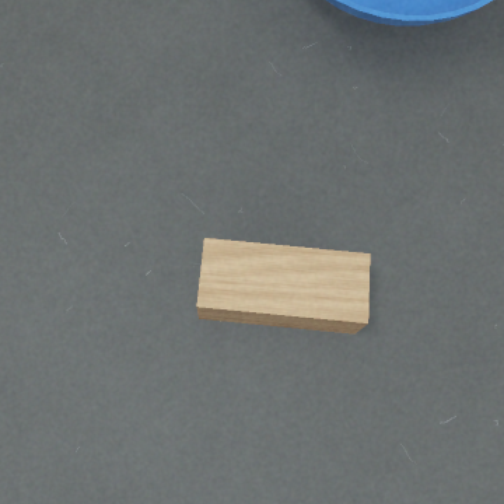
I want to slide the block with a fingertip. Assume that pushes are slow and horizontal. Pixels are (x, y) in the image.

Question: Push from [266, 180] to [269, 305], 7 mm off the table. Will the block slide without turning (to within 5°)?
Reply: No
